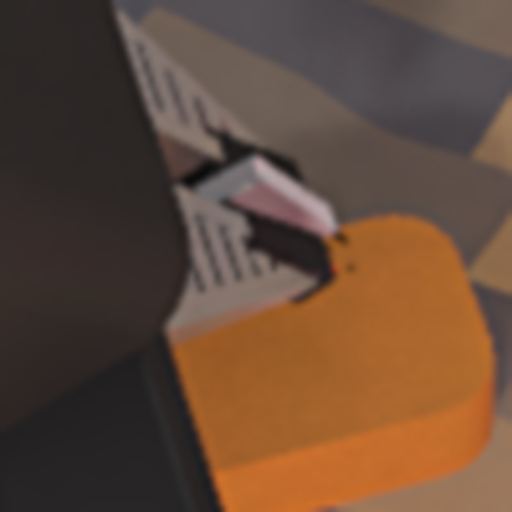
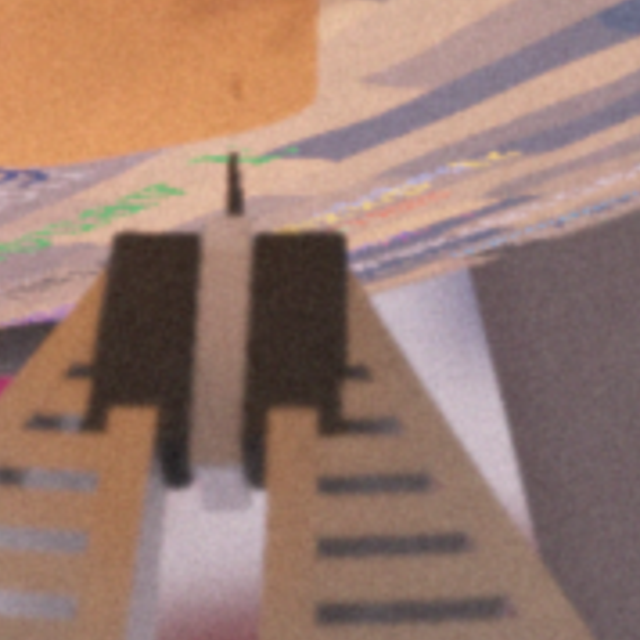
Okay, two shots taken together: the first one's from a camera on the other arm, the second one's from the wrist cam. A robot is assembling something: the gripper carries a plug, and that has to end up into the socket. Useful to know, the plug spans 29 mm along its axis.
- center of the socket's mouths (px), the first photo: [333, 270]
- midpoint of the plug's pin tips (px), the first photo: [328, 249]
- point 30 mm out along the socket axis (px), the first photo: [319, 129]
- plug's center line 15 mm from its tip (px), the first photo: [278, 216]
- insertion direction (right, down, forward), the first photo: [-0.06, 0.55, 0.83]
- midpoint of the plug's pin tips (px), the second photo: [236, 172]
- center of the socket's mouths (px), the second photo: [240, 88]
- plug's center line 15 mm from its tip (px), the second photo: [228, 327]
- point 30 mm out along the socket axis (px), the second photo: [312, 433]
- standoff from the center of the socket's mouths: 7.3 mm
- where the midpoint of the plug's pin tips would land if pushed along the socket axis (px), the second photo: [220, 90]
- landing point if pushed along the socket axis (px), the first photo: [331, 281]
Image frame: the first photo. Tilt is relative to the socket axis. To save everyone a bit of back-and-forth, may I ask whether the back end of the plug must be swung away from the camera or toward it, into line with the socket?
Away
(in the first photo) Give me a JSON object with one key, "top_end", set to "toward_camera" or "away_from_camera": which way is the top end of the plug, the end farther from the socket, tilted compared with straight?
{"top_end": "toward_camera"}
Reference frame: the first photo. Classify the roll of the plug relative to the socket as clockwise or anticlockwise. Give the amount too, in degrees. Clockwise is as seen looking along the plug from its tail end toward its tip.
0.3° clockwise
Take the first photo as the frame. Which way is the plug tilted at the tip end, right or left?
Right
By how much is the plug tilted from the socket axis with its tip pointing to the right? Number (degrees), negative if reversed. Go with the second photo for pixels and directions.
+11.0
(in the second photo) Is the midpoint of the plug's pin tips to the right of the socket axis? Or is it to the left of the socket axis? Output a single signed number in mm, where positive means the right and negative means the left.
-1.7
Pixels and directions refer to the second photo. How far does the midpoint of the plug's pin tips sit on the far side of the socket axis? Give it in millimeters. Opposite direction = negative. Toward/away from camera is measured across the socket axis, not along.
-0.7
